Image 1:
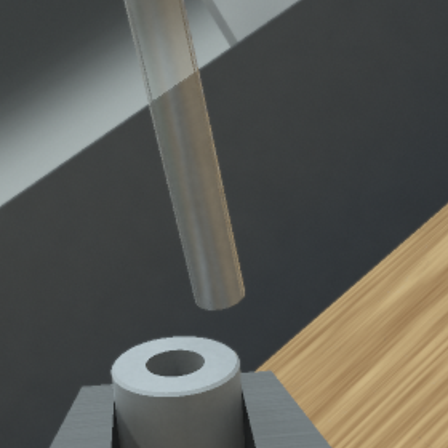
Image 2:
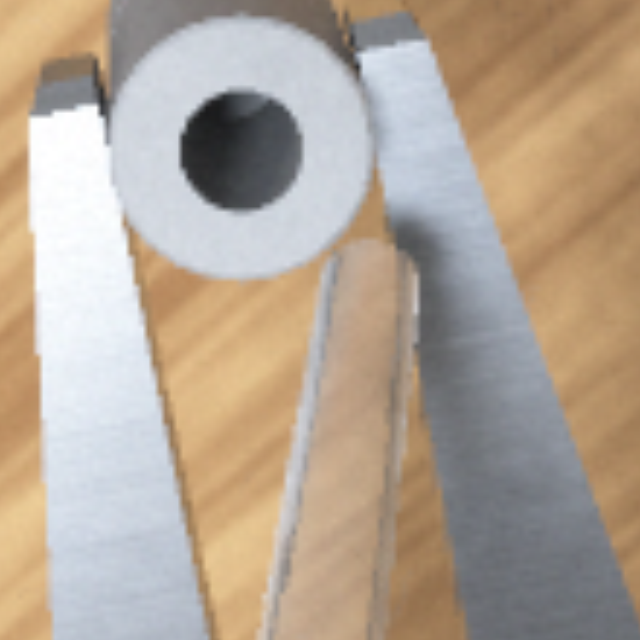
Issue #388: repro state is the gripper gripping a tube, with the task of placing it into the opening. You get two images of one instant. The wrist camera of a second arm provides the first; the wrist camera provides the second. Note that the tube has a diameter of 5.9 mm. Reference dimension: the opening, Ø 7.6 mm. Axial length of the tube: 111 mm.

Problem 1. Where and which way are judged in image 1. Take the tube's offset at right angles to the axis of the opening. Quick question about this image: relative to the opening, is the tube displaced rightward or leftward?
It's displaced rightward.
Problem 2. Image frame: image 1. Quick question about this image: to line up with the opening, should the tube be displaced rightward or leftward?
It should be displaced leftward.
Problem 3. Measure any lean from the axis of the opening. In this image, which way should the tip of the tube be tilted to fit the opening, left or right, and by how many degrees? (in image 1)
Left, 8 degrees
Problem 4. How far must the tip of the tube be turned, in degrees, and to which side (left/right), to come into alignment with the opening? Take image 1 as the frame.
8 degrees, left
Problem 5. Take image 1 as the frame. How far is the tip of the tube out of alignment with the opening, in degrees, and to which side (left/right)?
8 degrees, right
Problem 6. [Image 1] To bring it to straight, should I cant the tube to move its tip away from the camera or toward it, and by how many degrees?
Tip toward the camera, 7°
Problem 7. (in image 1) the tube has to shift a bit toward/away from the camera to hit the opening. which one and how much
away, 6.9 mm
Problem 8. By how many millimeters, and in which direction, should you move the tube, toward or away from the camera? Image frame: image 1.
6.9 mm away from the camera
